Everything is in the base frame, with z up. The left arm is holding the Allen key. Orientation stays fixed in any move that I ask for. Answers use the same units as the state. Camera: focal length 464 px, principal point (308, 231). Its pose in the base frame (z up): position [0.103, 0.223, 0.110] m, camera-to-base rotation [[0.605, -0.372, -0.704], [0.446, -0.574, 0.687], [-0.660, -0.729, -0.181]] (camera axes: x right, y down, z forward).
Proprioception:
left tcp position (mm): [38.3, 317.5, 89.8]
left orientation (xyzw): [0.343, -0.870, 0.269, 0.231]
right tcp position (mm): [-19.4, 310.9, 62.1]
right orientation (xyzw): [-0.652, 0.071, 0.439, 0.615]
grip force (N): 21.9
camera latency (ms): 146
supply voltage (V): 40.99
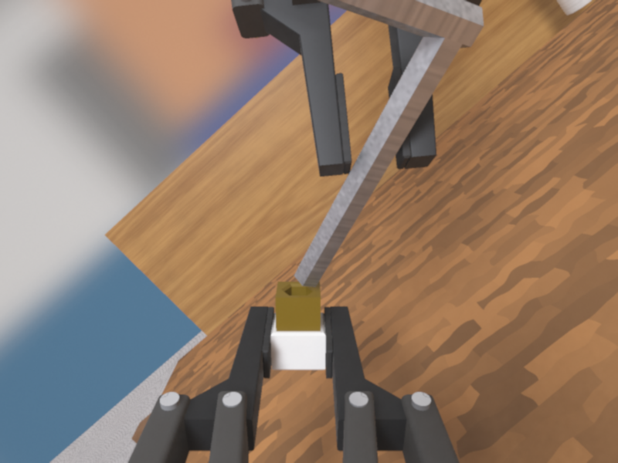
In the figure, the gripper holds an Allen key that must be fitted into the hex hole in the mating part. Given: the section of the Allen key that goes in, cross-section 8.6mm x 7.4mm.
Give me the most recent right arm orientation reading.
[-0.652, 0.071, 0.439, 0.615]

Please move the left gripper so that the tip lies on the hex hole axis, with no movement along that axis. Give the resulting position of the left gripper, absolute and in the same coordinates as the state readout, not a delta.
[36.9, 316.3, 91.4]
